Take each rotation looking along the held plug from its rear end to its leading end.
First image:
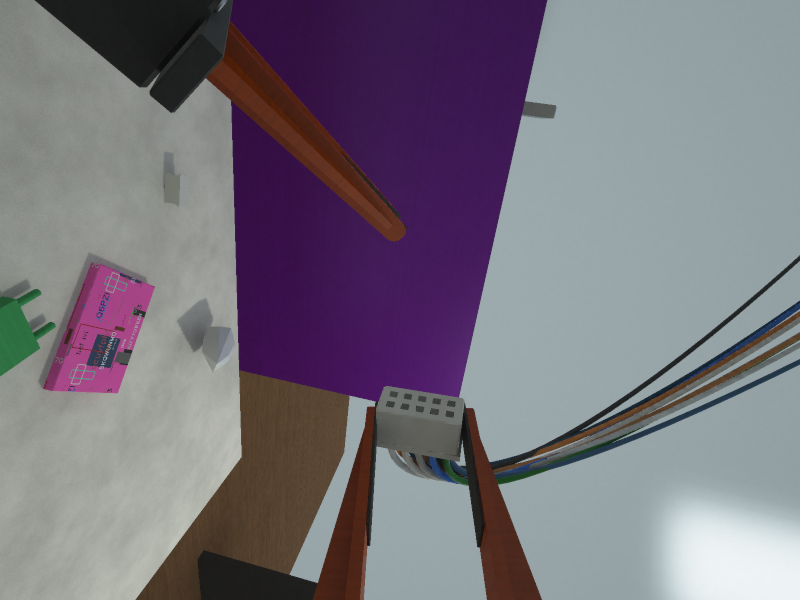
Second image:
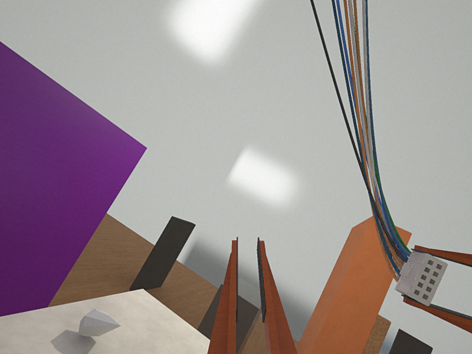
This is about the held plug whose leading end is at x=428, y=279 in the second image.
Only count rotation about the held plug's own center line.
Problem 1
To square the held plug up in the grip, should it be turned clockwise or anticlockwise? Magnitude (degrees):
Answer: clockwise, 11.7°
